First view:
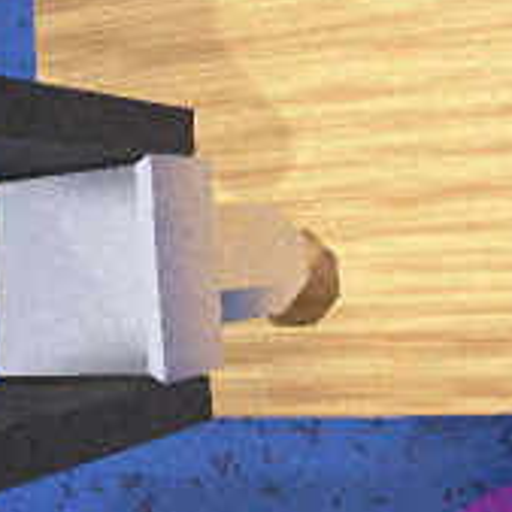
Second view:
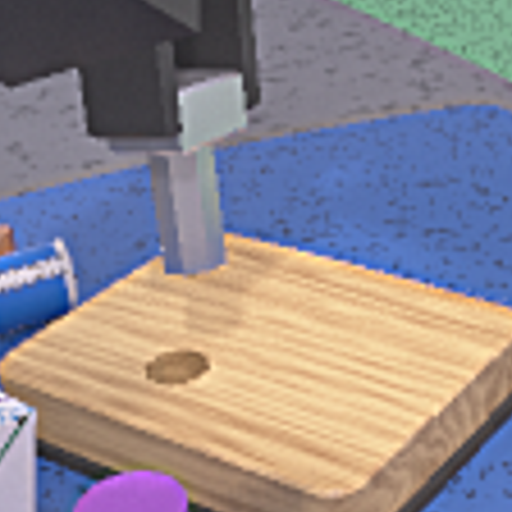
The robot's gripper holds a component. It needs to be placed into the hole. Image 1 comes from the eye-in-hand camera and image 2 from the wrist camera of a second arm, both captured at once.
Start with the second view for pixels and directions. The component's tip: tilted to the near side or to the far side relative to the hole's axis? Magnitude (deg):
Near side, 7 degrees
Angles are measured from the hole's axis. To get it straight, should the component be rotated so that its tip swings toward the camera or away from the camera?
Away from the camera
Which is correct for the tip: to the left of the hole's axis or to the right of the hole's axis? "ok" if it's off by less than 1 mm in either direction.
Right
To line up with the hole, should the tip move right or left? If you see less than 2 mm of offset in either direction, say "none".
Left
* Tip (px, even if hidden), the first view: (261, 260)
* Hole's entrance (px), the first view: (292, 278)
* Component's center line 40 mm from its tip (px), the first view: (66, 275)
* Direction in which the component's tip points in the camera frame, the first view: [0.28, -0.08, 0.96]
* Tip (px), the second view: (195, 266)
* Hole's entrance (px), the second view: (176, 367)
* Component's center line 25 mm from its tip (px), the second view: (180, 155)
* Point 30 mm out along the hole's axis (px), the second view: (160, 248)
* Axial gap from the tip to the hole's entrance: 24.5 mm
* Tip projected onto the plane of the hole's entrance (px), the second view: (207, 362)
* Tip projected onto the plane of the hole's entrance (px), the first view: (320, 244)
